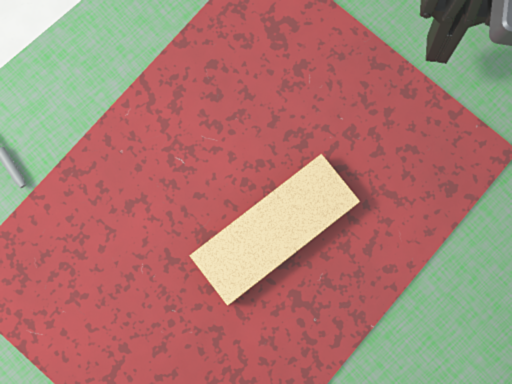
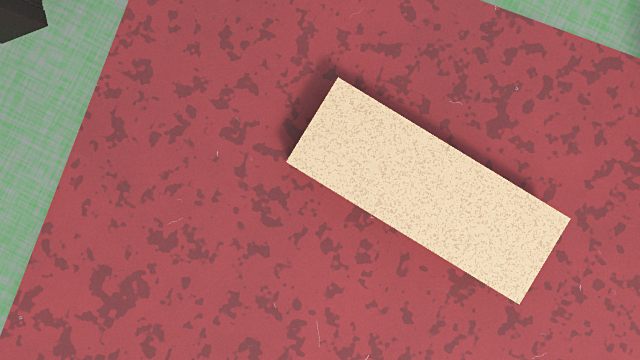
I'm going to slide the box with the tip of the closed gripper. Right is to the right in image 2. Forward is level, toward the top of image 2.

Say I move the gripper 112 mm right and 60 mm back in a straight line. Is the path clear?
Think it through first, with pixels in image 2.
Path of the gripper's tip: [20, 15] to [316, 173]
Height above the table: 55 mm to 55 mm
Nothing is in the way.
Answer: Yes.
